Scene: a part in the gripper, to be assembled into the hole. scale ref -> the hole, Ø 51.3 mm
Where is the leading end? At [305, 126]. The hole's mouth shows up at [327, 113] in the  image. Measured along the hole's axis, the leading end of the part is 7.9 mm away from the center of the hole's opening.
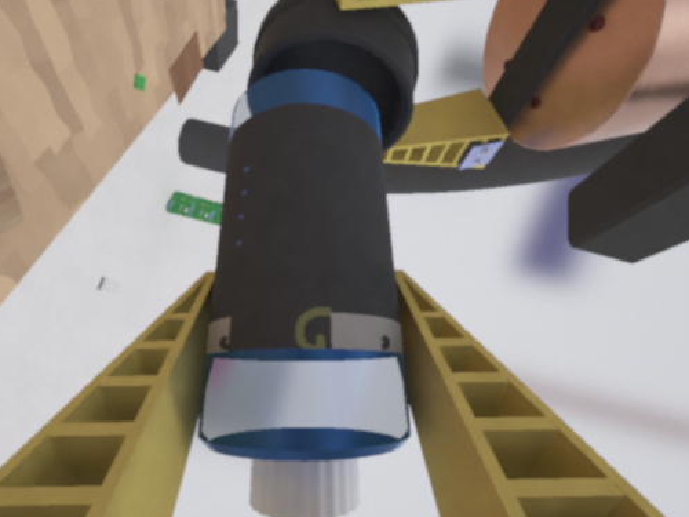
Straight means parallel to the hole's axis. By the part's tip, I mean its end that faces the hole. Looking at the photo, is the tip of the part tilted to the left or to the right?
To the left.

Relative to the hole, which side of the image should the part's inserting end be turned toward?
Right

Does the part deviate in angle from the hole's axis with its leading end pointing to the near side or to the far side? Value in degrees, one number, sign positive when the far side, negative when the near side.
-2.0

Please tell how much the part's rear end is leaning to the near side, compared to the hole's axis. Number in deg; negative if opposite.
-2.0
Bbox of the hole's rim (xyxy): [257, 44, 401, 160]
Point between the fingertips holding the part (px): [305, 293]
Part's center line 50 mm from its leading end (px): [305, 262]
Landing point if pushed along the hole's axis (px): [308, 110]
